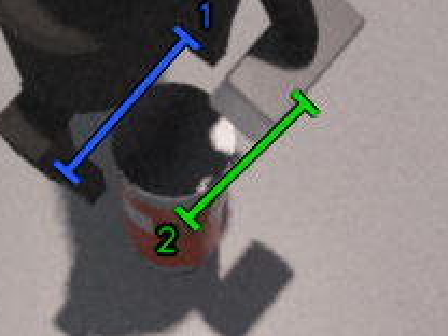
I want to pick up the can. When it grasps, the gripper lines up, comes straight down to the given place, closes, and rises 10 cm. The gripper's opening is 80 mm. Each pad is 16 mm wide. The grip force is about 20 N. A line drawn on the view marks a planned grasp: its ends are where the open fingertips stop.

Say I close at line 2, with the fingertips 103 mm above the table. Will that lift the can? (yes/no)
no
